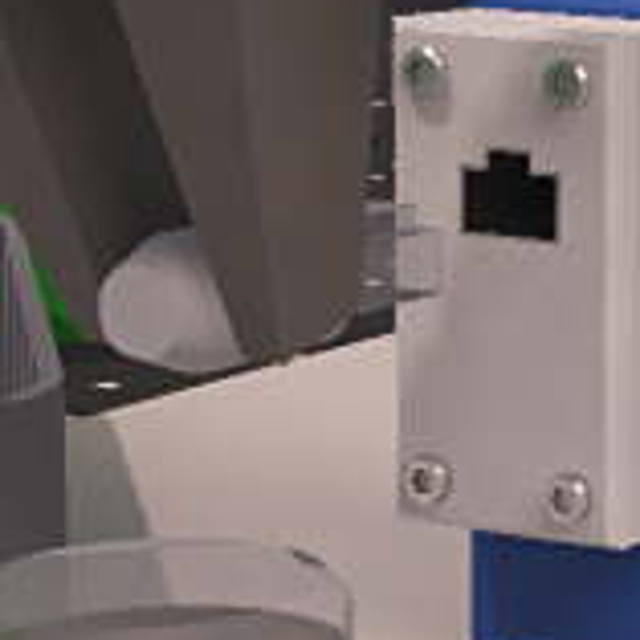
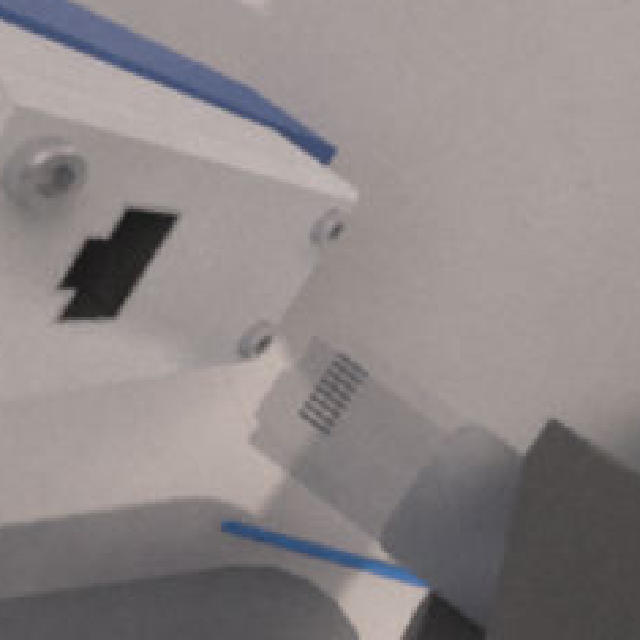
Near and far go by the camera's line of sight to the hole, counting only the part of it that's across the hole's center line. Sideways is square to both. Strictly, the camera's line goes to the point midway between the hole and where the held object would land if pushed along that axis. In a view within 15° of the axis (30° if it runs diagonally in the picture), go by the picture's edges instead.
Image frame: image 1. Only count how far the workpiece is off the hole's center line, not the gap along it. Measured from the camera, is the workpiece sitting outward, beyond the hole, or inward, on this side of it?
Outward

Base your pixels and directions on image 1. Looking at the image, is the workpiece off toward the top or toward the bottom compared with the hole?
It's off toward the bottom of the image.
